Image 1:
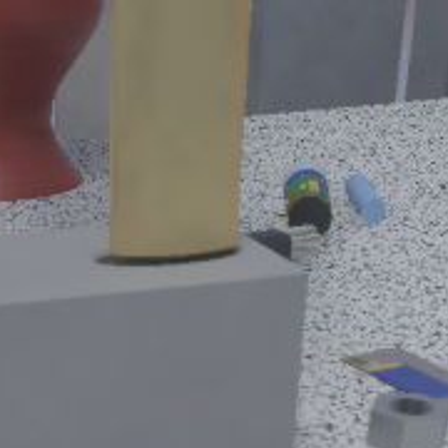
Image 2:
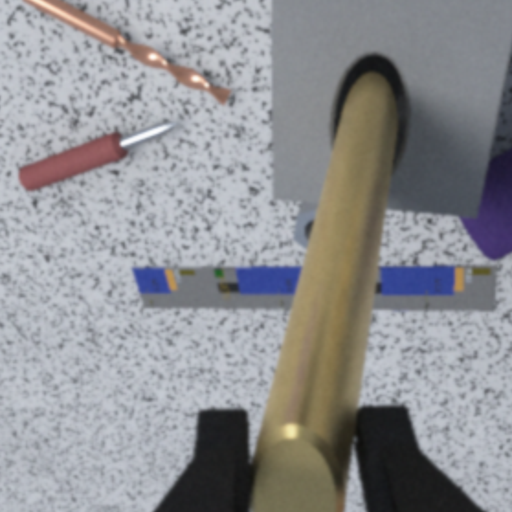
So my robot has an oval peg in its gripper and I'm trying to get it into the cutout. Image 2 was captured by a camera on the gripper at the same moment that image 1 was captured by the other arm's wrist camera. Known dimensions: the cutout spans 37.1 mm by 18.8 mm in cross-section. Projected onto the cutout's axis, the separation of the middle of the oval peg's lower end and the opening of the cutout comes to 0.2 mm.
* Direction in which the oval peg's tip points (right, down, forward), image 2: [0.21, -0.66, 0.72]

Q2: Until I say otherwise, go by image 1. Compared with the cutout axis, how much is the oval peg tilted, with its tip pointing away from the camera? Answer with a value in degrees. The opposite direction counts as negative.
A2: 0

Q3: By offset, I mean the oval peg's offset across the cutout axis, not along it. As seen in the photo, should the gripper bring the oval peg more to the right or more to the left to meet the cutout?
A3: It should bring it more to the left.

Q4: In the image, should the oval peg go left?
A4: Yes
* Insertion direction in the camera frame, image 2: [0.21, -0.66, 0.72]
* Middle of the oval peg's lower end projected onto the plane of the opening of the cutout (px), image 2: (368, 131)
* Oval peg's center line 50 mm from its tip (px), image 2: (346, 240)
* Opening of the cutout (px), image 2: (369, 125)
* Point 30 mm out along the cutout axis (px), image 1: (171, 122)
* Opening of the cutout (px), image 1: (167, 253)
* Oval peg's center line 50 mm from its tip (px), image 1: (181, 27)
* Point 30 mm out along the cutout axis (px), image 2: (357, 185)
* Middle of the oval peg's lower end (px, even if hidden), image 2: (368, 131)
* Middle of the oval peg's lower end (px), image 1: (173, 252)
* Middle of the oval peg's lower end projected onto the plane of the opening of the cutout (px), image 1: (173, 252)
